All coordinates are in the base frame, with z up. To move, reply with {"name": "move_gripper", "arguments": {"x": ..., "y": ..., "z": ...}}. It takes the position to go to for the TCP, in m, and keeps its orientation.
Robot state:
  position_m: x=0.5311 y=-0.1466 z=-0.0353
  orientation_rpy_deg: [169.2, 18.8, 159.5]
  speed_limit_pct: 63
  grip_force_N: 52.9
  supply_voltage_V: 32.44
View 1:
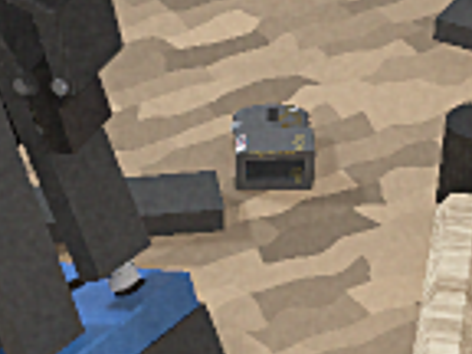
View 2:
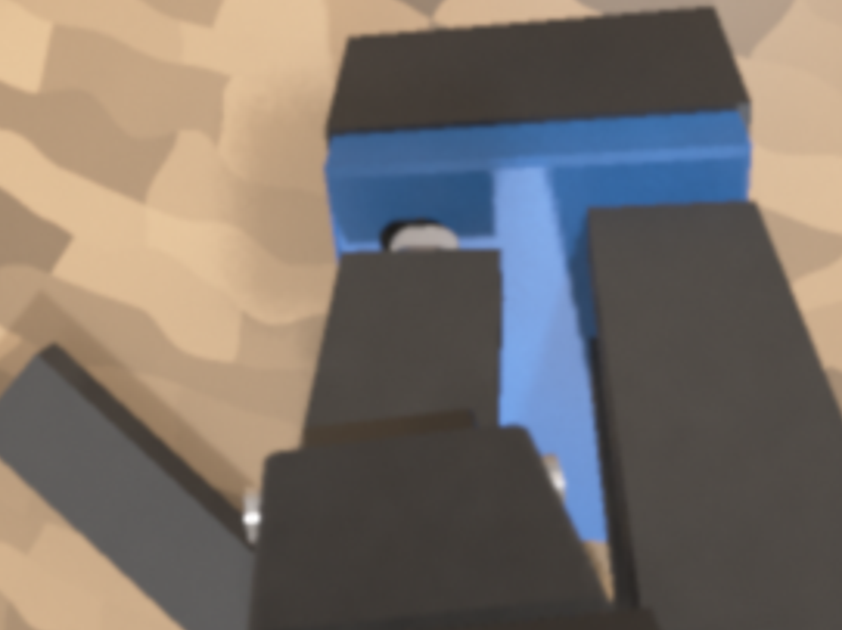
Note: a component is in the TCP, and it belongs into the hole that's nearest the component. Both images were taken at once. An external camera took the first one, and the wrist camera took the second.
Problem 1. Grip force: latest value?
52.9 N
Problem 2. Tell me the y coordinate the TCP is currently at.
-0.1466
